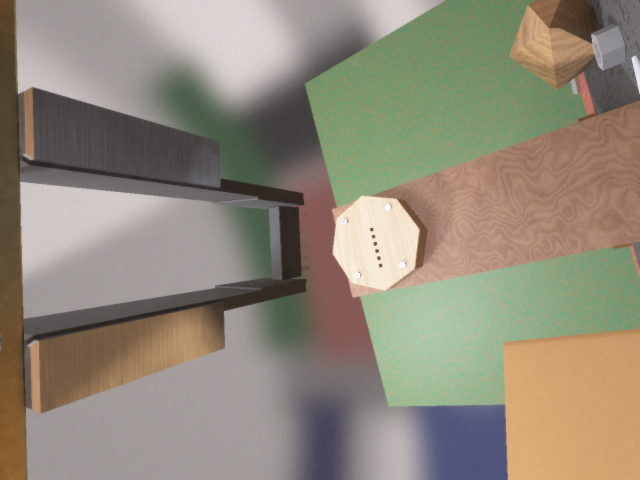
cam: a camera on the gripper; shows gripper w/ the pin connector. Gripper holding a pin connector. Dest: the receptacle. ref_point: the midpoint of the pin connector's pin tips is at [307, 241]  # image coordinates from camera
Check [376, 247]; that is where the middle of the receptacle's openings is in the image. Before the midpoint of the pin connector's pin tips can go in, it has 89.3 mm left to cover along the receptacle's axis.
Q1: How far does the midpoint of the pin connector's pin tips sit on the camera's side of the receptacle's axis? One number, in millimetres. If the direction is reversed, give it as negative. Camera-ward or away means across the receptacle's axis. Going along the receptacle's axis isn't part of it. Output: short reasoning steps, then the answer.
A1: Leading end at [307, 241], receptacle at [376, 247]
Gap along the axis ≈ 89.3 mm
Pushed straight in, it lands at [382, 238]
Its miss has a component of 6.7 px closer to the camera
Scale that way ≈ 1.36 px/mm
Offset = 6.7 / 1.36 = 4.9 mm
So: 4.9

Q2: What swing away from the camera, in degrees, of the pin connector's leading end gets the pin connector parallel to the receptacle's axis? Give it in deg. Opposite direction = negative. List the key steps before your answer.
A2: If it were straight, the pin connector would be seen about 35° from end-on
It's seen about 37° from end-on
Its rear end leans 37 - 35 = 2° farther from the camera, so its leading end points closer to the camera
So: 2

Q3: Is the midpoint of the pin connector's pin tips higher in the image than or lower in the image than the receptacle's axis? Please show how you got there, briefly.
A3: Leading end at [307, 241], receptacle at [376, 247]
Gap along the axis ≈ 89.3 mm
Pushed straight in, it lands at [382, 238]
Its miss has a component of 8.8 px up in the image
Scale that way ≈ 1.47 px/mm
Offset = 8.8 / 1.47 = 6.0 mm
So: higher

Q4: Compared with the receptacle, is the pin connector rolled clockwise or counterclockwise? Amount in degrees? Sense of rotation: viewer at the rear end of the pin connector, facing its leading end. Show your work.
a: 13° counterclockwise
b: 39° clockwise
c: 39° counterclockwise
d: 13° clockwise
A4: Across its leading end, its midline runs from [305, 212] to [308, 269]
Matched to the receptacle, that would run from [300, 214] to [313, 268]
So it's rolled about 13° clockwise
So: d
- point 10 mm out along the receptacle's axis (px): [369, 247]
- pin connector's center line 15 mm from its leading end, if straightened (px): [287, 241]
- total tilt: 2°
